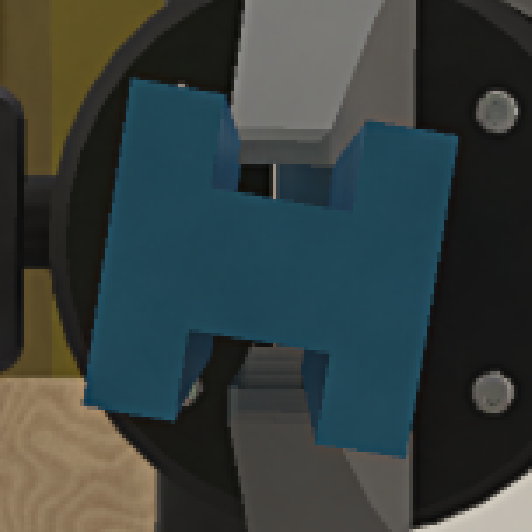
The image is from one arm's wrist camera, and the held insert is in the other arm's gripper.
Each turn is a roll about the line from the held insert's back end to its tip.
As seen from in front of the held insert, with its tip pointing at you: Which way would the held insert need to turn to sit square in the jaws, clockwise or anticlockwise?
anticlockwise
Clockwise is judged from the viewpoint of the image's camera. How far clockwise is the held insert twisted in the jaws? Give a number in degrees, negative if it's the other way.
9
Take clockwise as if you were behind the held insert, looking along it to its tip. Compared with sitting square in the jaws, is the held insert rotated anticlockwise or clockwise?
anticlockwise
